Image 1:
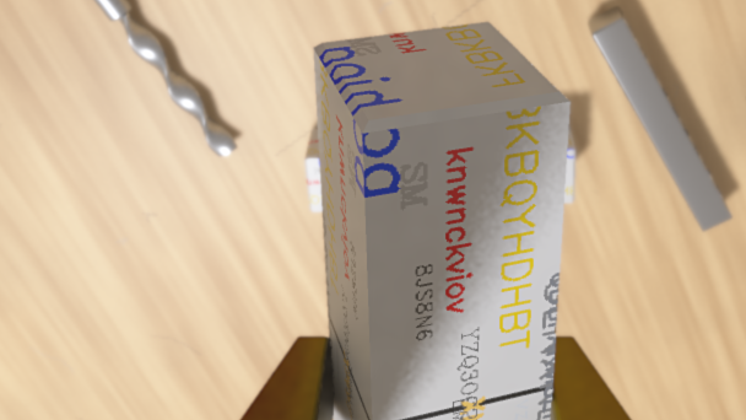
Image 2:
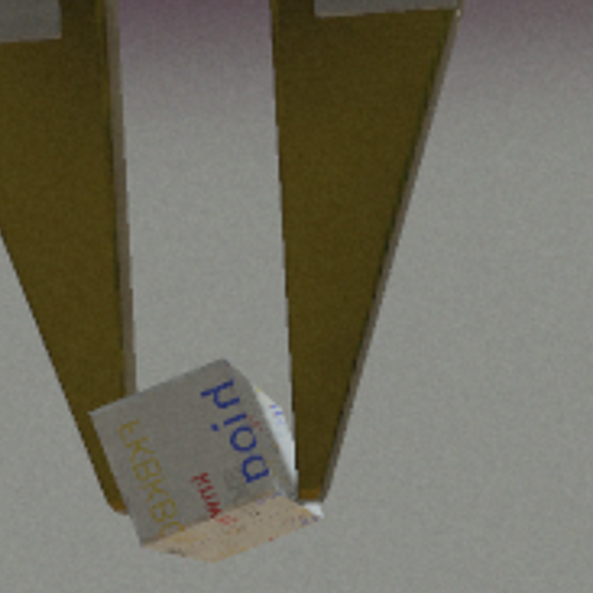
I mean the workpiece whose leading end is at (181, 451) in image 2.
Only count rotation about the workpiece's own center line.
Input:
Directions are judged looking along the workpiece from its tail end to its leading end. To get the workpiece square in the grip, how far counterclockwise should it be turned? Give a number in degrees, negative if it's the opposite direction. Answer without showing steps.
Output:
+18
